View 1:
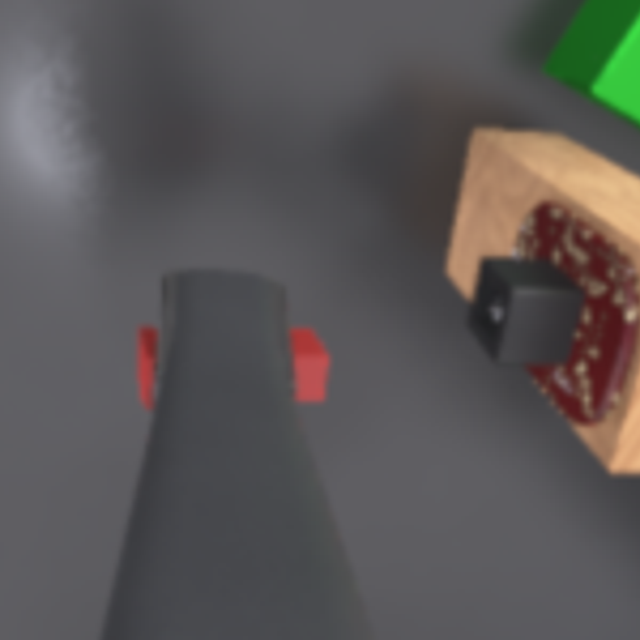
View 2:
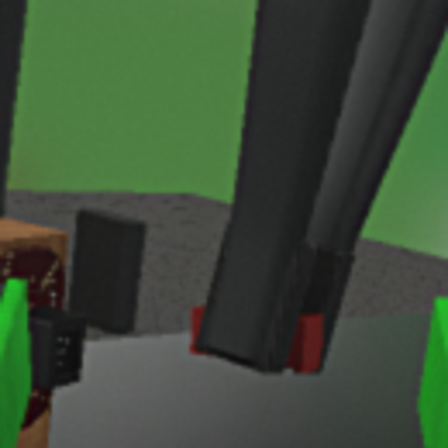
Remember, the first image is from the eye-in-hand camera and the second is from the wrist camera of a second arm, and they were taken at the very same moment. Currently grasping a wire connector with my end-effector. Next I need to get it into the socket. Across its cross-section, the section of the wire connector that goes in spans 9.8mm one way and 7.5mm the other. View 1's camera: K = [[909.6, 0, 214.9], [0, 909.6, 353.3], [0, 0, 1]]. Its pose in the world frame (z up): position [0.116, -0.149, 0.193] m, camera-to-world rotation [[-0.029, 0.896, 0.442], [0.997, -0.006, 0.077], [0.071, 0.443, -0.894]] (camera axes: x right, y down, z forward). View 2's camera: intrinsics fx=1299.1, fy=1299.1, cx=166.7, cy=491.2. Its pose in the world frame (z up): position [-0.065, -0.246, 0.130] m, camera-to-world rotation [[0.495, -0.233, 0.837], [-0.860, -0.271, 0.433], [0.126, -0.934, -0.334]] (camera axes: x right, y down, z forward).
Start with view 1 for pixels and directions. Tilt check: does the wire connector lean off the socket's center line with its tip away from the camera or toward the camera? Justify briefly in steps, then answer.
If it were straight, the wire connector would be seen about 78° from end-on
It's seen about 73° from end-on
Its rear end leans 78 - 73 = 5° toward the camera, so its tip points away from the camera
Answer: away
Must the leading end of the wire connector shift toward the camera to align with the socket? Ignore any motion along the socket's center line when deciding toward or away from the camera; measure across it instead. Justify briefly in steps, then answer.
View 1: tip at (317,363), socket at (488,308)
View 2: tip at (199,328), socket at (66,353)
Let g be the gap along the axis, d the offset away from view 1's camera, and s the offset downward in view 1
s ≈ 9.6 mm
In view 1 it looks 24.4 mm out along the axis: 0.93 g + 0.37 d - 0.01 s = 24.4
In view 2 it looks -12.9 mm across the axis (down is positive): 0.75 d - 0.66 s = -12.9
Solving: g = 29.8 mm, d = -8.8 mm
Answer: no
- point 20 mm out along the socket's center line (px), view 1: (369,304)
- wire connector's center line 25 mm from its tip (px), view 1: (154,366)
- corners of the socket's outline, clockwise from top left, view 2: (58,333), (79,329), (74,372), (54,377)
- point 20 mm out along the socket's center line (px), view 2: (140,374)
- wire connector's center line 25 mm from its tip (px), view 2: (304,343)
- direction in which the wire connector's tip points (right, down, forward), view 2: [-0.85, -0.19, 0.50]
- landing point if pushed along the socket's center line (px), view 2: (85,298)
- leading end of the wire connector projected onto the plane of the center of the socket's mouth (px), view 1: (507,369)
